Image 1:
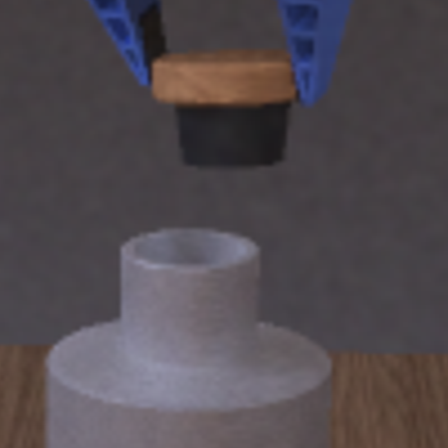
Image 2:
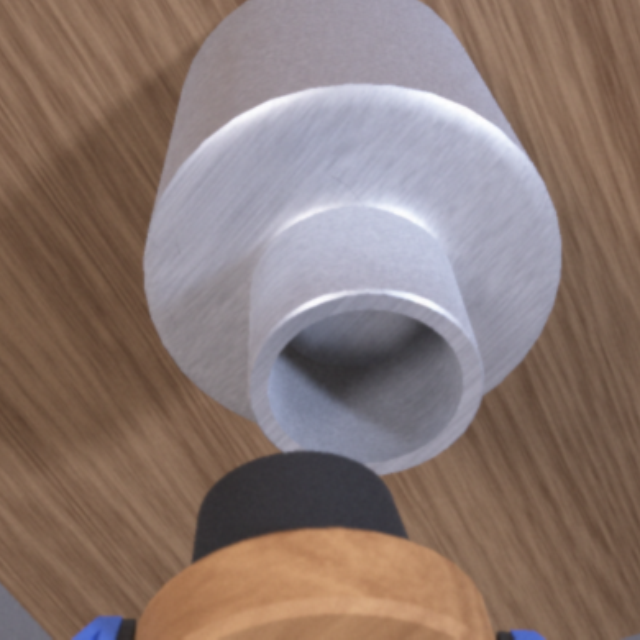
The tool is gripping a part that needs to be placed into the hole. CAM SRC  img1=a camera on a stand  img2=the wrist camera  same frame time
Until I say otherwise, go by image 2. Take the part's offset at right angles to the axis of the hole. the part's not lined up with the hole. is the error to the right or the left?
to the left
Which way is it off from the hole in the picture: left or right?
Left
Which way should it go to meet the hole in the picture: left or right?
Right
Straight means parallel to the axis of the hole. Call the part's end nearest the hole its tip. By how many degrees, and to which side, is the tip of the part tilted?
3.8° to the left
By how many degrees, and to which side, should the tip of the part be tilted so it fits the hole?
3.8° to the right
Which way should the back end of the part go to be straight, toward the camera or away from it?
Toward the camera, by 5.0°.
